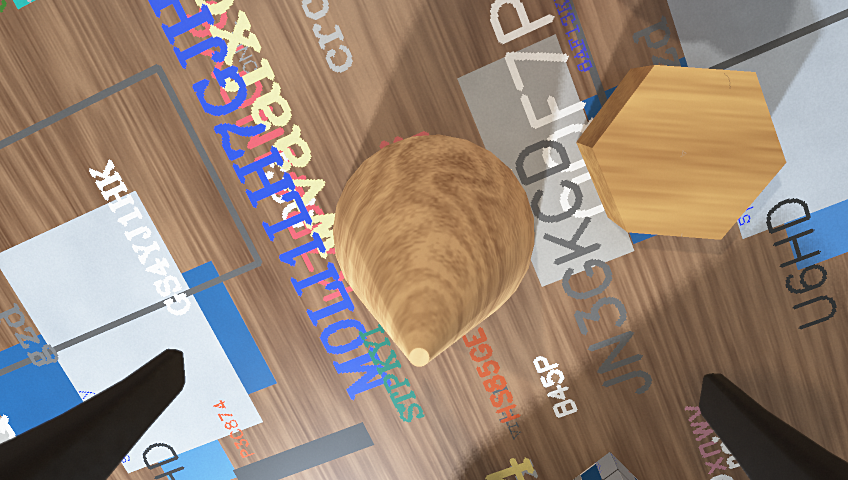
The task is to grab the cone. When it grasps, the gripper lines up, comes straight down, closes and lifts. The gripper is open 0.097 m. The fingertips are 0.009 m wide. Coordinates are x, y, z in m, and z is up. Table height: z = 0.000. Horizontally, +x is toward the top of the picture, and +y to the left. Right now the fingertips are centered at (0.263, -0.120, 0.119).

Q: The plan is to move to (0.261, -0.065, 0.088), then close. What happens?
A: A finger hits the cone on the way in.

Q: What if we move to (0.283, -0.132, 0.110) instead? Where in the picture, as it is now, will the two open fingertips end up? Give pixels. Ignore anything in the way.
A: (259, 249) and (760, 269)
